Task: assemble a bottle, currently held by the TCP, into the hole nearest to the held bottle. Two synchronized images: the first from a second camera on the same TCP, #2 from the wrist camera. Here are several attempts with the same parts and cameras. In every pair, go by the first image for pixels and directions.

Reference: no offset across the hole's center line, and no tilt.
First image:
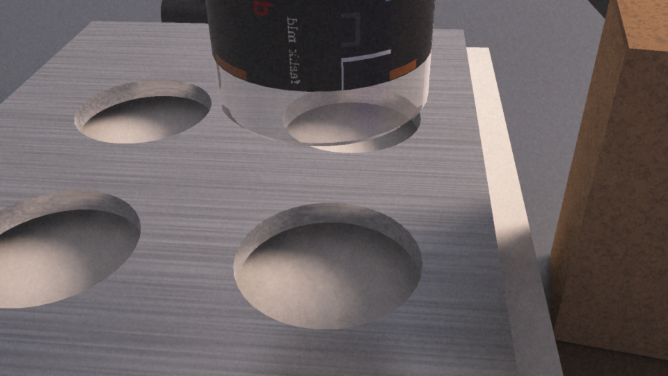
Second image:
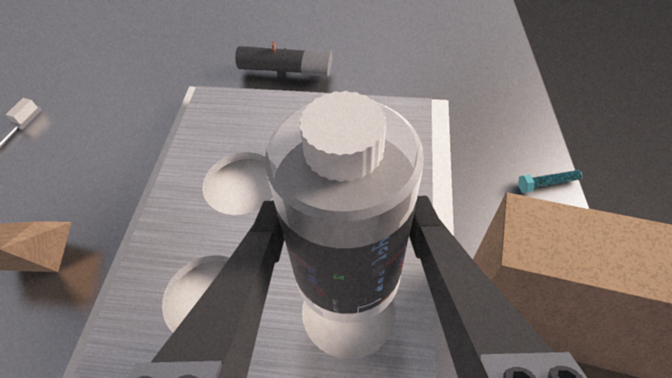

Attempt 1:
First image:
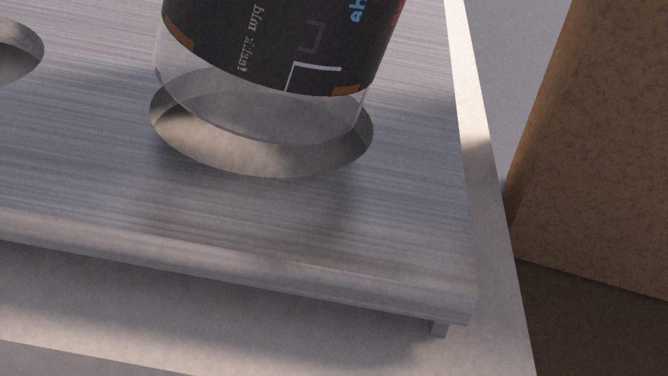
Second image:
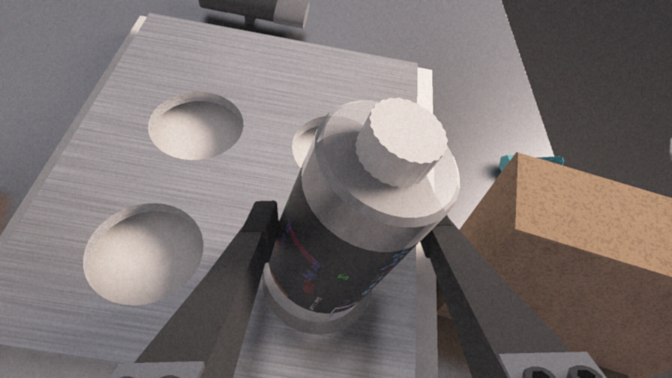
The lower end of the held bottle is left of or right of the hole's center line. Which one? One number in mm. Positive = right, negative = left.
-2.3

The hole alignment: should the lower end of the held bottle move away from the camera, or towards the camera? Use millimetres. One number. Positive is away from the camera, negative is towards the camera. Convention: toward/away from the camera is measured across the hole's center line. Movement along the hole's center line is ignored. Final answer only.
-1.1
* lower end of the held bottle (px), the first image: (257, 89)
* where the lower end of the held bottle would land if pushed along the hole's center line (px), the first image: (255, 110)

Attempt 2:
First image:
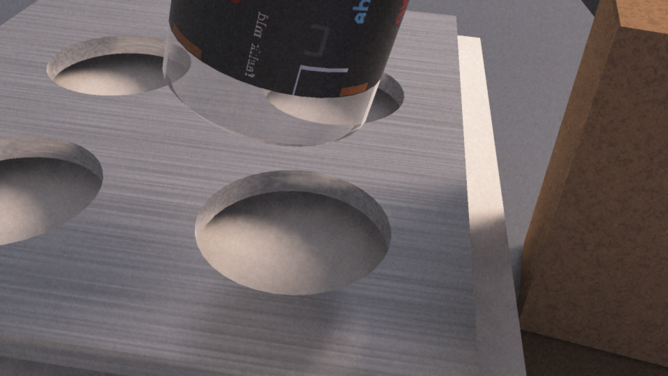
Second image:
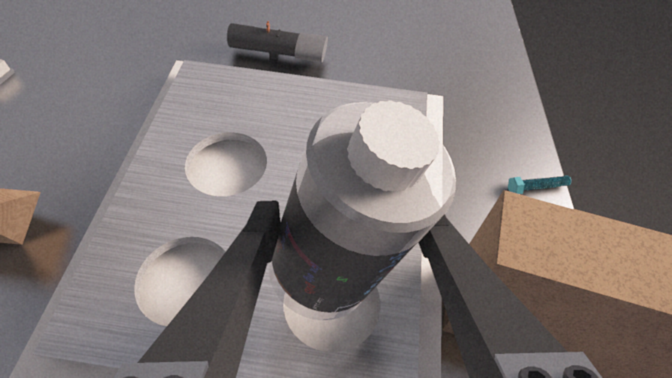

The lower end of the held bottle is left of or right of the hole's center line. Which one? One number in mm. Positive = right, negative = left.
-7.6

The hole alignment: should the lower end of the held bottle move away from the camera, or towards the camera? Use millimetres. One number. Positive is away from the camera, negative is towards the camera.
-1.5
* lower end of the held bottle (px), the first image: (267, 90)
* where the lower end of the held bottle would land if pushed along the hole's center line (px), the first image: (266, 221)
